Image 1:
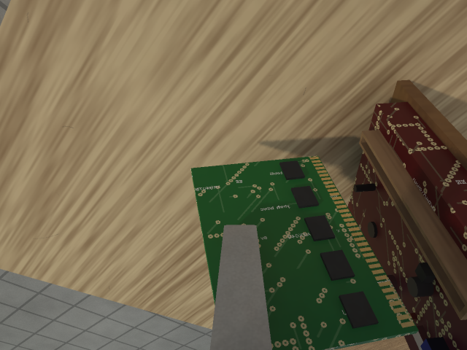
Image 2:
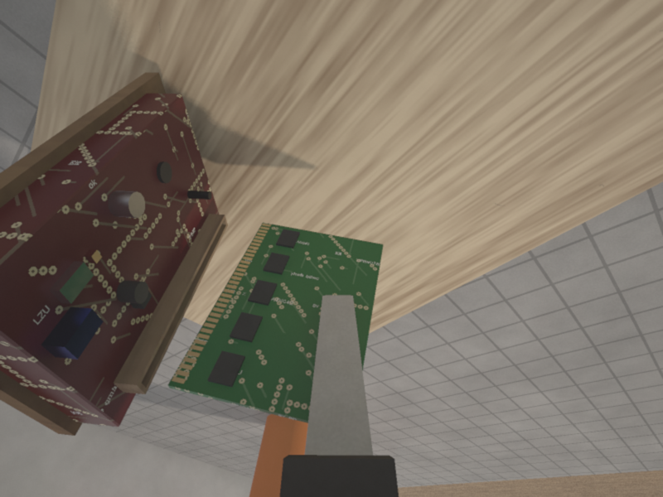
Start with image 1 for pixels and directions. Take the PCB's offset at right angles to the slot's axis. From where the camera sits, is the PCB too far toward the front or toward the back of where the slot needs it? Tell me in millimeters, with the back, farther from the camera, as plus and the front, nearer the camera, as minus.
+1.8 mm

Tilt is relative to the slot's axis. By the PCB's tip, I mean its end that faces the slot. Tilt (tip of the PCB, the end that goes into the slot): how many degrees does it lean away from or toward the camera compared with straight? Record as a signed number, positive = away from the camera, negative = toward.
6.8°

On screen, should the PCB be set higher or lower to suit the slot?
higher

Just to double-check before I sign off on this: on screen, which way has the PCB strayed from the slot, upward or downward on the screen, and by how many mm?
Downward, 5.7 mm

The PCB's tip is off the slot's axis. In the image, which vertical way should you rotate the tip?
Down

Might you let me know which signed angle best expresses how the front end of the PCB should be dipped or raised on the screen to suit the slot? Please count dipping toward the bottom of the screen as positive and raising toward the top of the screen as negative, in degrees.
+2.8°
